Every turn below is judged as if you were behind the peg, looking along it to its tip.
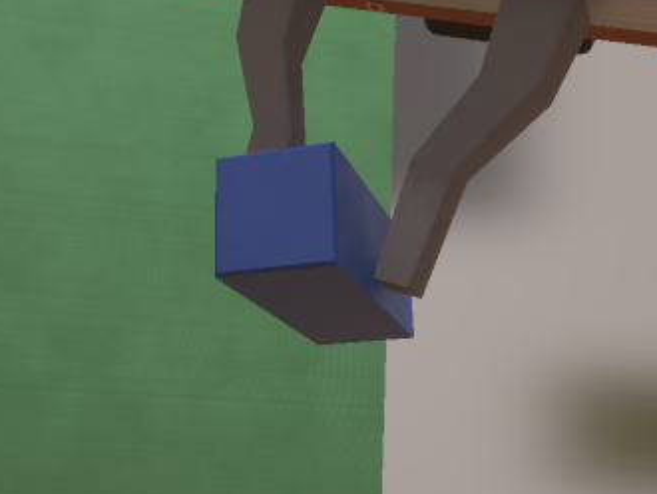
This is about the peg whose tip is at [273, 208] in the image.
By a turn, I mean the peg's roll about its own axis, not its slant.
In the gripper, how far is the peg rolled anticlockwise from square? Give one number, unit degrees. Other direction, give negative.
-21
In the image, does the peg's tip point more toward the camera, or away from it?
Toward
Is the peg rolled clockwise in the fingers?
Yes
